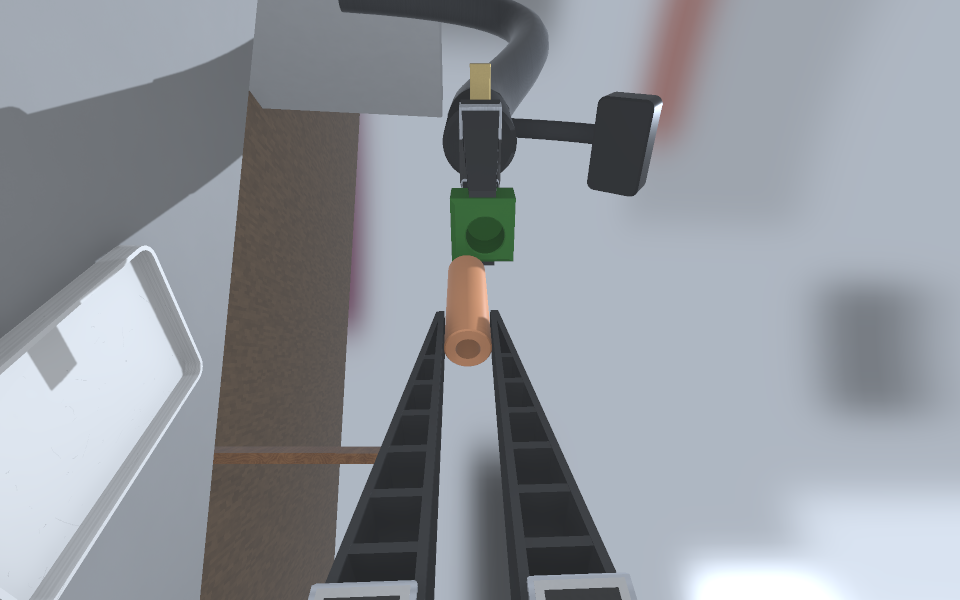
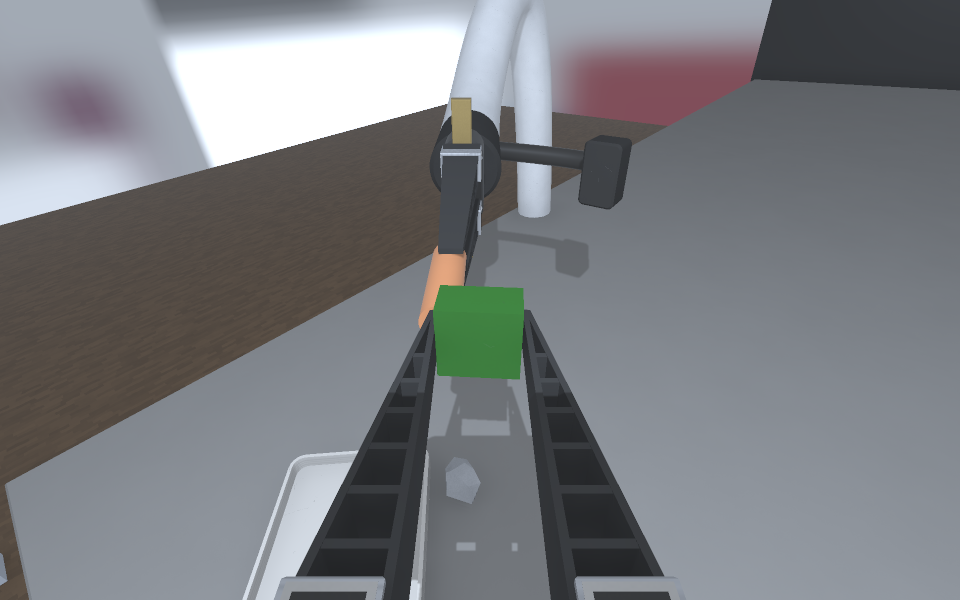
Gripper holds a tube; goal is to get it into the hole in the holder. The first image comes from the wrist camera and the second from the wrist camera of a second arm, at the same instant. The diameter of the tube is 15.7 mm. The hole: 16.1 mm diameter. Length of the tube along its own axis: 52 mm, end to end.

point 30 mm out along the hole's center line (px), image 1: (486, 267)
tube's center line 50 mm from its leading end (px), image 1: (468, 346)
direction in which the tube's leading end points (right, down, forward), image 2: [-0.02, 0.56, -0.83]
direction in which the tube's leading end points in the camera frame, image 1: [-0.03, -0.54, 0.84]

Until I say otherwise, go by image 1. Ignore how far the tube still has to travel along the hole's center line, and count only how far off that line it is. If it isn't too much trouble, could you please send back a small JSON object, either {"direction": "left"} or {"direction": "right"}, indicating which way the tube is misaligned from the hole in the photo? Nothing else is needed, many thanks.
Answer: {"direction": "left"}

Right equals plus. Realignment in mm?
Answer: 8 mm
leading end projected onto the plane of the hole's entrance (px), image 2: (437, 329)

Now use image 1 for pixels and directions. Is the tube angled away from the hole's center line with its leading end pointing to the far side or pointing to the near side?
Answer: near side

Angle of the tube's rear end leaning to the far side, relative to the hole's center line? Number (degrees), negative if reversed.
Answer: 3
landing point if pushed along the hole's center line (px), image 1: (466, 268)
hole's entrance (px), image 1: (485, 236)
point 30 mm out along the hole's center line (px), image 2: (483, 271)
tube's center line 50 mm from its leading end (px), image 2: (449, 258)
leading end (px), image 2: (439, 323)
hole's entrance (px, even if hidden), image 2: (477, 313)
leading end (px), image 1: (466, 271)

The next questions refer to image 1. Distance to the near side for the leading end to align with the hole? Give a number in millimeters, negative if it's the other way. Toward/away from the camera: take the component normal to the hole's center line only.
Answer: 15

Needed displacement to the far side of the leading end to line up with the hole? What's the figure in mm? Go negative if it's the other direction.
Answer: -15

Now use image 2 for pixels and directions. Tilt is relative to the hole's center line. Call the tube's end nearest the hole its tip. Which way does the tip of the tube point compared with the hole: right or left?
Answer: Right
